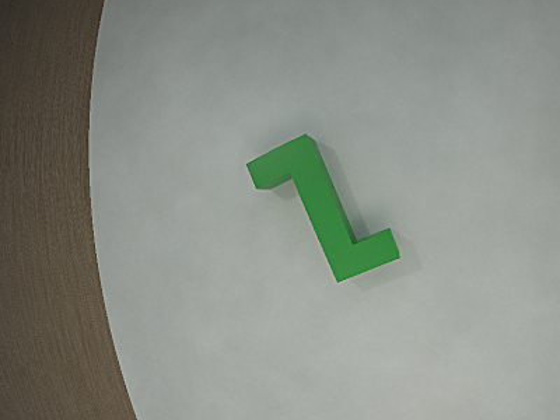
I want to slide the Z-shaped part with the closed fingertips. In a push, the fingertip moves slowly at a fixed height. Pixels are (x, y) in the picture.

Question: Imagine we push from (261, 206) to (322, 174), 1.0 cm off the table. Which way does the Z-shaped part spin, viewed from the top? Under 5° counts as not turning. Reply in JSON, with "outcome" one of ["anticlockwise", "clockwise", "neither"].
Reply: {"outcome": "clockwise"}
